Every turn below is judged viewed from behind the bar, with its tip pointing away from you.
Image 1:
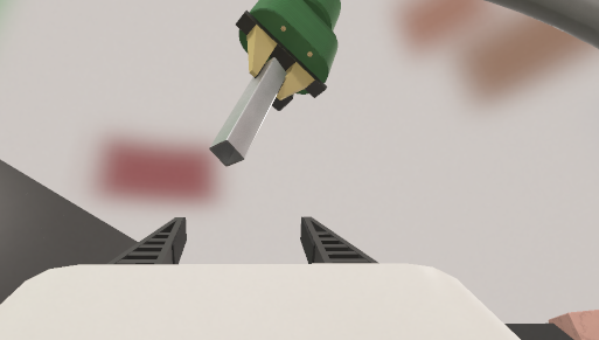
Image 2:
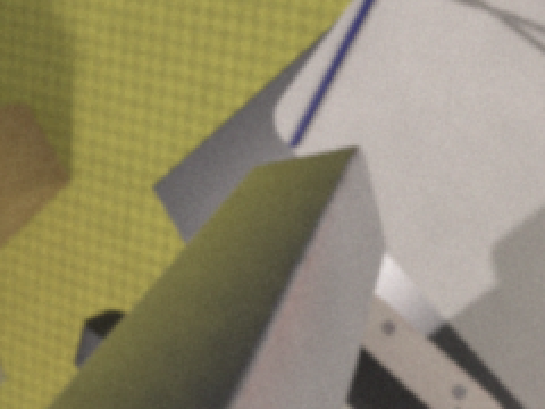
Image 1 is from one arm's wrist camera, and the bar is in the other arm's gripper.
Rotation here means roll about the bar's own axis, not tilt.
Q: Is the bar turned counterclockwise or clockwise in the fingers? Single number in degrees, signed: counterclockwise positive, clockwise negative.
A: +12
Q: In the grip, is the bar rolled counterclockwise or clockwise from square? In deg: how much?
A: counterclockwise, 12 degrees
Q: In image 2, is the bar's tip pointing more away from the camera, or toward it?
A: away
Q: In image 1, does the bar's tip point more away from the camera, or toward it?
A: toward
